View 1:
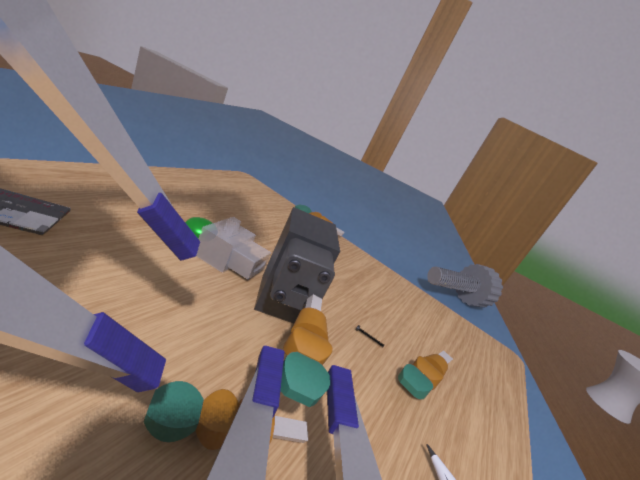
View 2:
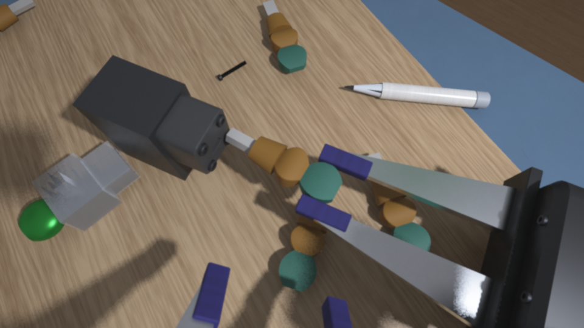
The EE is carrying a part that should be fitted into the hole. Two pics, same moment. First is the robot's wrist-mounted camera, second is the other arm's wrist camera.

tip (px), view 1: (316, 299)
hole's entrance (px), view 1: (301, 289)
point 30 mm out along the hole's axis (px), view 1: (299, 324)
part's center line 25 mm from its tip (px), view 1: (311, 328)
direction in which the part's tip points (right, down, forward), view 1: [0.08, -0.41, 0.91]
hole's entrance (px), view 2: (216, 144)
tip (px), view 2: (229, 132)
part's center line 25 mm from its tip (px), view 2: (268, 154)
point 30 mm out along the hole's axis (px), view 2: (267, 165)
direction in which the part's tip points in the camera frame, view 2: [-0.87, -0.48, 0.15]
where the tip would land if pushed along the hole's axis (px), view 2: (225, 131)
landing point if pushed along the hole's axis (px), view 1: (316, 296)
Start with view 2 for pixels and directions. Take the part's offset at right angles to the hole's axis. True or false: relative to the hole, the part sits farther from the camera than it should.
True
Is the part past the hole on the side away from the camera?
Yes
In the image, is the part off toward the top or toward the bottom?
Top
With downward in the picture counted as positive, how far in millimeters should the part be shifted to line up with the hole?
+8.4 mm
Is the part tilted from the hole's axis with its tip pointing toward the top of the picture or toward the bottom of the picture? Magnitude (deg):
6 degrees up
